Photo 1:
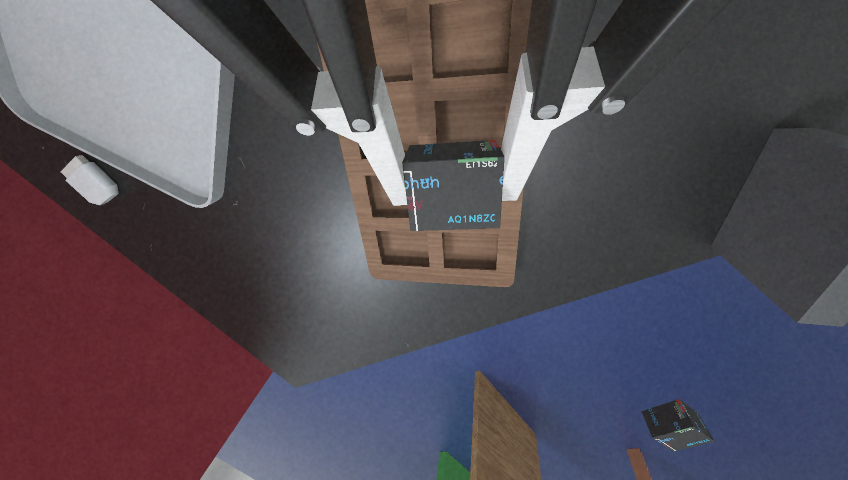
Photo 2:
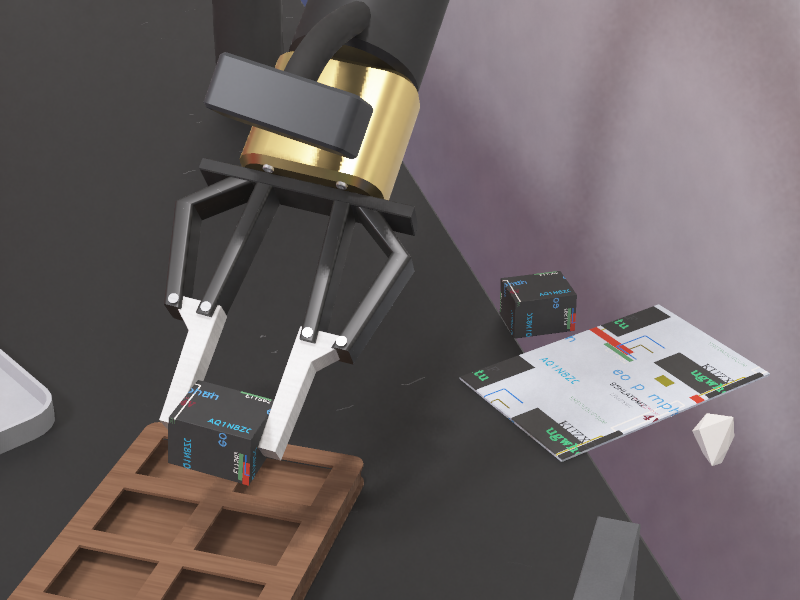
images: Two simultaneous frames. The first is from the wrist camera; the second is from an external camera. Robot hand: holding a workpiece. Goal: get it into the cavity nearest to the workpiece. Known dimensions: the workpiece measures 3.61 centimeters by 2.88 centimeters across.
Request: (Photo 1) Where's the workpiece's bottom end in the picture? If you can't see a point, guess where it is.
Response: (452, 175)
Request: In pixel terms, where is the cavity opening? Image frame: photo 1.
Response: (469, 129)
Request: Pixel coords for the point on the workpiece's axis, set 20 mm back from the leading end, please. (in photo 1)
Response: (453, 193)
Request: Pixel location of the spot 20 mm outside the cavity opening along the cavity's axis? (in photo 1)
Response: (467, 137)
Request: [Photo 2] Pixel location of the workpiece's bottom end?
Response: (222, 454)
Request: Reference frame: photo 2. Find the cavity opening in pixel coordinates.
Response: (248, 535)
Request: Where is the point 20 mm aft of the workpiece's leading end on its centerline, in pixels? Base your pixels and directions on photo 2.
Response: (223, 416)
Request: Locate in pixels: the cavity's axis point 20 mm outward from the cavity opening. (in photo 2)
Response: (245, 499)
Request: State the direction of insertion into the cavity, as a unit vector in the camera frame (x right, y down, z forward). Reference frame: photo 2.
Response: [0.01, 0.87, 0.50]
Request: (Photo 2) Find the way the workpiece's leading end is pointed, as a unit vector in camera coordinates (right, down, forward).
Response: [-0.10, 0.85, 0.52]
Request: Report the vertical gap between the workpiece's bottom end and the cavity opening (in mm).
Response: 49.6 mm
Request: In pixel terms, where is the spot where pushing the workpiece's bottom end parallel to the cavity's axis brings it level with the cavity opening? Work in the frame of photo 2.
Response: (231, 546)
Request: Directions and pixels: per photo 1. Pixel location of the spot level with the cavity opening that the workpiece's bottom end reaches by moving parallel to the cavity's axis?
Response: (461, 145)
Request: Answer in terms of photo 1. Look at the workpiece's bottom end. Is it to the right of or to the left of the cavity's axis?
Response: left
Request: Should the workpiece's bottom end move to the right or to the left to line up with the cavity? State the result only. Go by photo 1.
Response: right
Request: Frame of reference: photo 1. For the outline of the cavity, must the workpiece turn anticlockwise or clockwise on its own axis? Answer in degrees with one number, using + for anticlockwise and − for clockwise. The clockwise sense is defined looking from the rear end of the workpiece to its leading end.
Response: 0
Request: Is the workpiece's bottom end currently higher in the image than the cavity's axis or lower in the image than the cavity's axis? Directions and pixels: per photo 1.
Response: lower
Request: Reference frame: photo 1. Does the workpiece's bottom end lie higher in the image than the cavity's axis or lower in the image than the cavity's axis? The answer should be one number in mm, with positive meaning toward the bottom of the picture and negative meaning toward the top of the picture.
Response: 9.3
